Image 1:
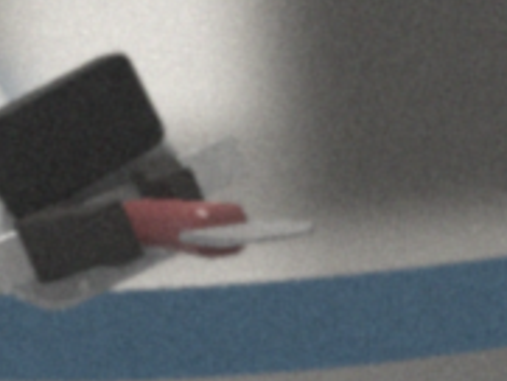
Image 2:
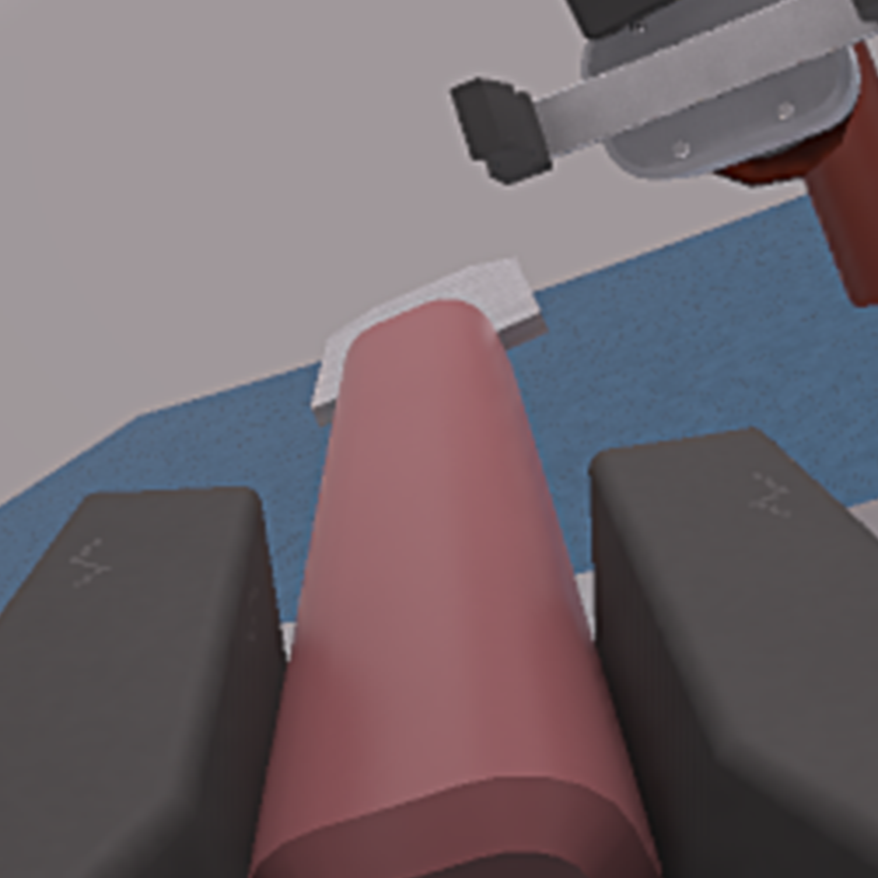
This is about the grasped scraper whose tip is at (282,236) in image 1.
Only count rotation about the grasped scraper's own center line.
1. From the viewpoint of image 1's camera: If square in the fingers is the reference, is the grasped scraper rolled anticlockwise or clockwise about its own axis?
Clockwise

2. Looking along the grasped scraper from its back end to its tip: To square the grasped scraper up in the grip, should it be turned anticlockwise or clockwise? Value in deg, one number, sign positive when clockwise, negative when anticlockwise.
18

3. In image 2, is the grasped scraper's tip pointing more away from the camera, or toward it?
Away

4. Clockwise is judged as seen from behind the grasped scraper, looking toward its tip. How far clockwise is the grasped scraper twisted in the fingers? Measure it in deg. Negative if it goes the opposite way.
-18
